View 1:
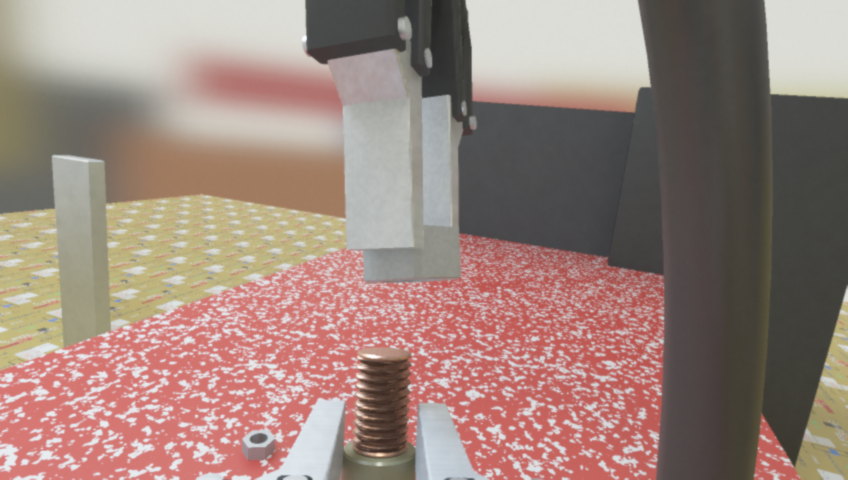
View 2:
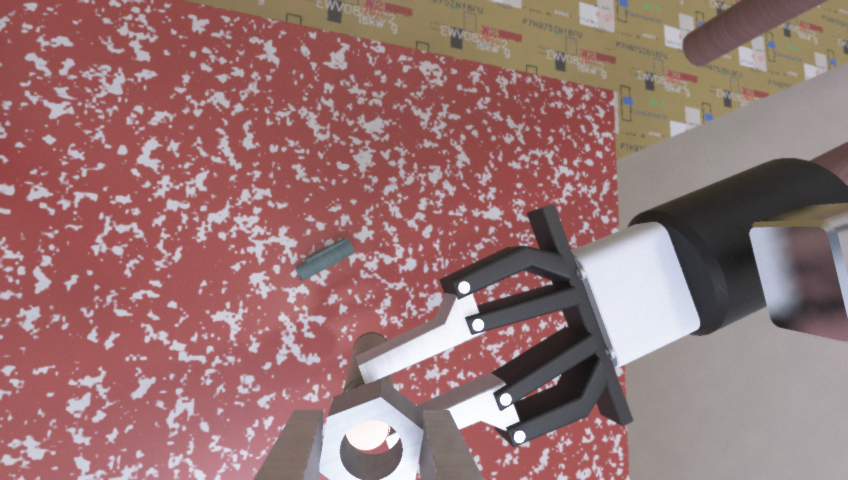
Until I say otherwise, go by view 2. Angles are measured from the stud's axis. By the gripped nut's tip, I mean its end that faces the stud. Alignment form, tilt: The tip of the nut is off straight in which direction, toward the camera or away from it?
The tip is off straight by 6° toward the camera.

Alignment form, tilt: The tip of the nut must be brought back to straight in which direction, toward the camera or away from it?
The tip must be brought back 6° away from the camera.

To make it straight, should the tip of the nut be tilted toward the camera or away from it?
The tip should be tilted 6° away from the camera.

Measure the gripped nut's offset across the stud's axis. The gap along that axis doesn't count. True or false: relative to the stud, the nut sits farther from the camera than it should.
False

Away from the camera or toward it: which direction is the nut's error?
Toward the camera.

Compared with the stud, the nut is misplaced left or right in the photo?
Right

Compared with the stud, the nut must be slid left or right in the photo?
Left

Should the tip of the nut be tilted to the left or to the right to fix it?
The tip should be tilted to the left.
